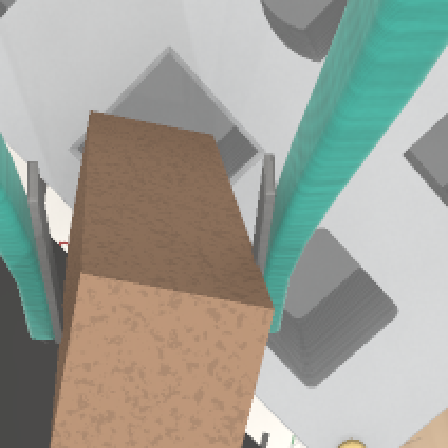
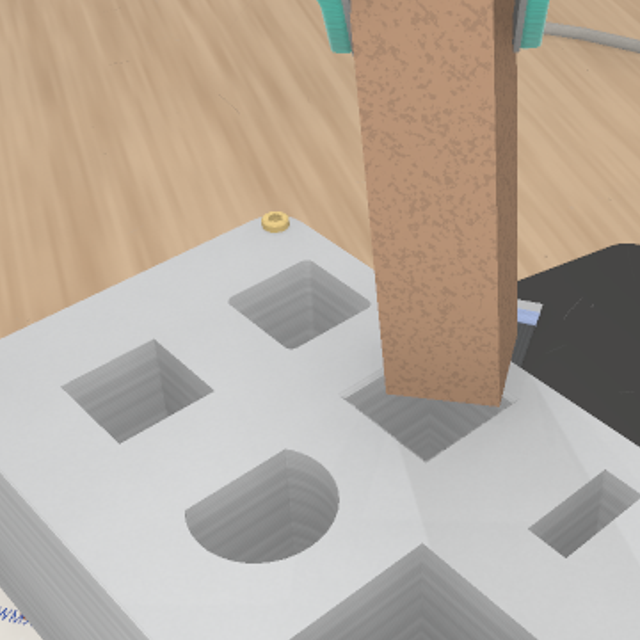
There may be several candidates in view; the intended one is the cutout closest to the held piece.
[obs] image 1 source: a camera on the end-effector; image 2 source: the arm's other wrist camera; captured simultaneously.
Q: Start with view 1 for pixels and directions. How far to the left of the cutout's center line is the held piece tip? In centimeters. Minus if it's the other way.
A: 0.47

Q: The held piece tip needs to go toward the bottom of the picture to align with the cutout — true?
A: no

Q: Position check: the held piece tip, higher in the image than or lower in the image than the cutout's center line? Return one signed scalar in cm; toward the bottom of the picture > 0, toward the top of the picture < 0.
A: 0.50

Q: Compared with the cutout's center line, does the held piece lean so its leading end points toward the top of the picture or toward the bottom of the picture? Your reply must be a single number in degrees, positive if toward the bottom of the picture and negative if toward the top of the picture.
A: 1

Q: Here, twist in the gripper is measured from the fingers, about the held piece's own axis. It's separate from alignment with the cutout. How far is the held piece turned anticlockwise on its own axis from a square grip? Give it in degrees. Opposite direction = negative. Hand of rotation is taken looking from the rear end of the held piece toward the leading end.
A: -13

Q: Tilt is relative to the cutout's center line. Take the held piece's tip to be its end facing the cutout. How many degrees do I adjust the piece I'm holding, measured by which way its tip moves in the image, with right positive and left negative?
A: 3°

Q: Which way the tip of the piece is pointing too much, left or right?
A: It points too much to the left.

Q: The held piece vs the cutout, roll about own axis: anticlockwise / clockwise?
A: anticlockwise

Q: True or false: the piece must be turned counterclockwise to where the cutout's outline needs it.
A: False
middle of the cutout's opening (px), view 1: (167, 151)
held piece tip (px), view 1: (140, 186)
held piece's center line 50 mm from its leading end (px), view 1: (147, 262)
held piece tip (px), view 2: (453, 362)
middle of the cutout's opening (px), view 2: (428, 396)
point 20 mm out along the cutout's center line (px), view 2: (429, 315)
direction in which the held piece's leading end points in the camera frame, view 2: [0.05, 0.79, 0.61]
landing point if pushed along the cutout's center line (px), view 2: (453, 379)
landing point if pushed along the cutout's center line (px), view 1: (140, 180)

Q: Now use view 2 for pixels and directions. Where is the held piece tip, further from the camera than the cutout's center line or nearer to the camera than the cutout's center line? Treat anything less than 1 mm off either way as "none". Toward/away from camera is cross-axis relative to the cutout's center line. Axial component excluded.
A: further

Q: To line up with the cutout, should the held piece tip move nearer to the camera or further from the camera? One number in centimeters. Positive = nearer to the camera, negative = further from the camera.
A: 0.50
